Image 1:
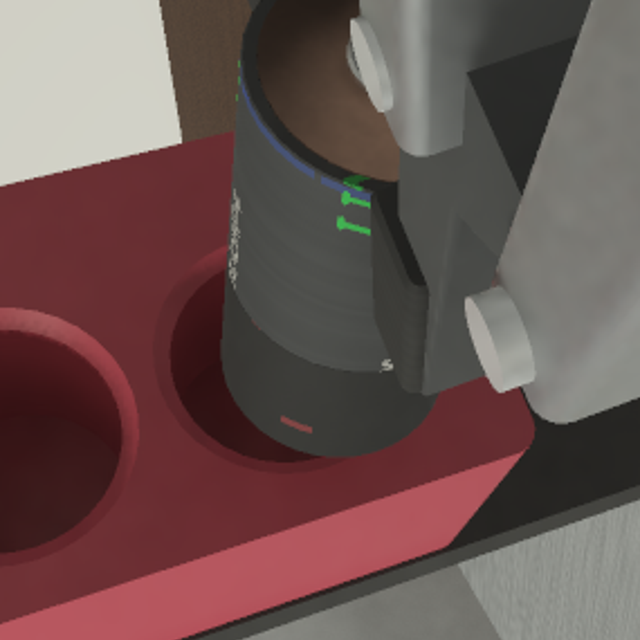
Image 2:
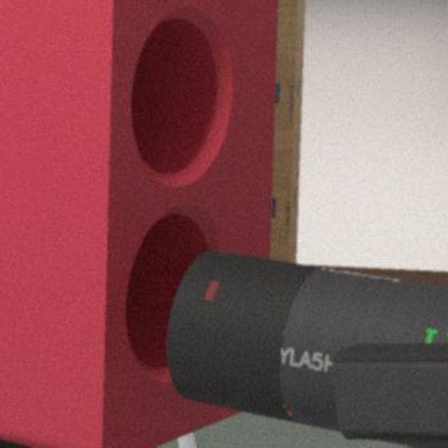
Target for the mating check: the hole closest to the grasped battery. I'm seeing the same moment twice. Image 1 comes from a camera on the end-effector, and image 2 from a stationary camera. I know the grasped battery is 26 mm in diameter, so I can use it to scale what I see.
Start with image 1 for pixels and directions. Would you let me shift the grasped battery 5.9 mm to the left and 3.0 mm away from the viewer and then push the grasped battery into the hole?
Not yet. Swing the grasped battery's rear end 6 degrees toward the viewer, pivoting on its tip. Then make that move, and slide it straight in.
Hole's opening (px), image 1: x=283, y=350
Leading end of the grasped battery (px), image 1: x=333, y=356
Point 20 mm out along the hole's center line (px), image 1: x=297, y=280
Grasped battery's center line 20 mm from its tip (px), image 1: x=355, y=264
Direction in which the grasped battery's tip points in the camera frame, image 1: [-0.16, 0.44, 0.88]
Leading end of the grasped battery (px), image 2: x=201, y=324
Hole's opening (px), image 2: x=178, y=292
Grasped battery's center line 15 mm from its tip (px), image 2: x=280, y=339
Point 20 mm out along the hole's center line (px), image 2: x=274, y=308
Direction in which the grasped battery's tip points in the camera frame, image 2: [-0.89, -0.10, 0.45]
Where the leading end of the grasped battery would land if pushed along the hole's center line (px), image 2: x=159, y=317
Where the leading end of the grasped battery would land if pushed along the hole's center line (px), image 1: x=325, y=384

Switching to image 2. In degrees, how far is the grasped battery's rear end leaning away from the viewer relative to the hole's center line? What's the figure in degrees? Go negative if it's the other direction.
6

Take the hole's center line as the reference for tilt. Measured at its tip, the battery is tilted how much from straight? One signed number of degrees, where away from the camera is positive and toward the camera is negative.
-6°
